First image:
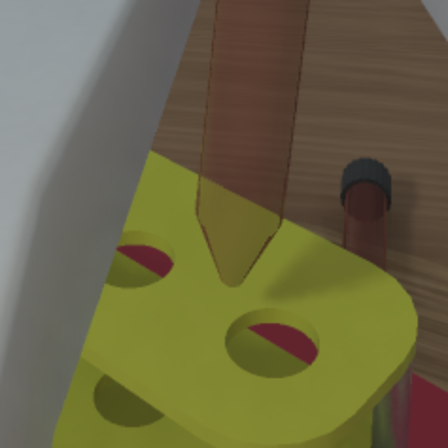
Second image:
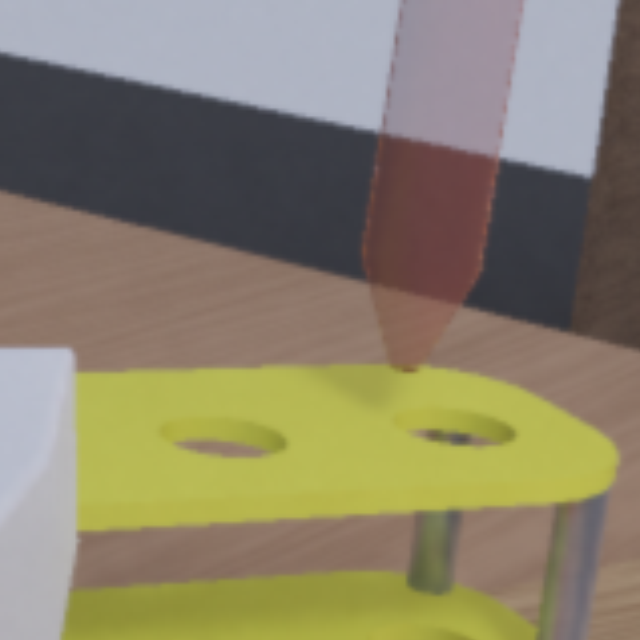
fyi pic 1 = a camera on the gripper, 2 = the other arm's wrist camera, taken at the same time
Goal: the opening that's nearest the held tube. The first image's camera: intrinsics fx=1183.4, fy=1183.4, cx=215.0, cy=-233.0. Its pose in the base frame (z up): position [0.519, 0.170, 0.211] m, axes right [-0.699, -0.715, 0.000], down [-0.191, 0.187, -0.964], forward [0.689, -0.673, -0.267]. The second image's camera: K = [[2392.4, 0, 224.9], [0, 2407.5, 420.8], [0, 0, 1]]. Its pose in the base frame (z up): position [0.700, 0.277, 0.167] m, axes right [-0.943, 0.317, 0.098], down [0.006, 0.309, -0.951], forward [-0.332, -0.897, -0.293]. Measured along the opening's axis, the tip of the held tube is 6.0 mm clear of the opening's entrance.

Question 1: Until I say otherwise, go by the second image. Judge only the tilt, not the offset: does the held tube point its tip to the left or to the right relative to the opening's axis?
left
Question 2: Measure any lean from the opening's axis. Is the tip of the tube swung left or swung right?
It's swung left.
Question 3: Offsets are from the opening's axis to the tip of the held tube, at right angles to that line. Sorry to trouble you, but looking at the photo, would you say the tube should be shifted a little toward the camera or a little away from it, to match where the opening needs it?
away
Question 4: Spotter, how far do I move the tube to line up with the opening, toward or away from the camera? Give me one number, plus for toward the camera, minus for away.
-3.5 mm
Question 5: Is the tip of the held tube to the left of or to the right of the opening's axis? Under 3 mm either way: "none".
left
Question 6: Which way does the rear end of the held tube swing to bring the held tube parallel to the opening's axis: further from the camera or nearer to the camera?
nearer
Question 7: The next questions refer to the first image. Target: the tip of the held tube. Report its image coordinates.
[231, 279]
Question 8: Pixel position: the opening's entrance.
[272, 341]
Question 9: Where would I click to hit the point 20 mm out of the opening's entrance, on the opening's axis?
[274, 204]
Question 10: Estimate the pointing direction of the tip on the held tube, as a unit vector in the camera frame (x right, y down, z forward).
[-0.09, 0.96, 0.27]
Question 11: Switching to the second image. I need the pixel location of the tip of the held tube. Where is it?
[404, 369]
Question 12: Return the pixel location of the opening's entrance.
[454, 426]
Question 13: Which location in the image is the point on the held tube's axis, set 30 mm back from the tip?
[454, 49]
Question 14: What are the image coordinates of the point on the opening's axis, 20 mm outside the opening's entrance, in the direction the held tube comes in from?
[481, 222]
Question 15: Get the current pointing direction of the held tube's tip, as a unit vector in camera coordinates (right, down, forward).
[-0.14, 0.97, 0.21]
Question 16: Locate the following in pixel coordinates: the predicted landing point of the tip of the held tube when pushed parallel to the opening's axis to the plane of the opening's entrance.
[396, 429]
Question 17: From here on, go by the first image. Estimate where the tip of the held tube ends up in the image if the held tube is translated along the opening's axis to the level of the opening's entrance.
[231, 318]
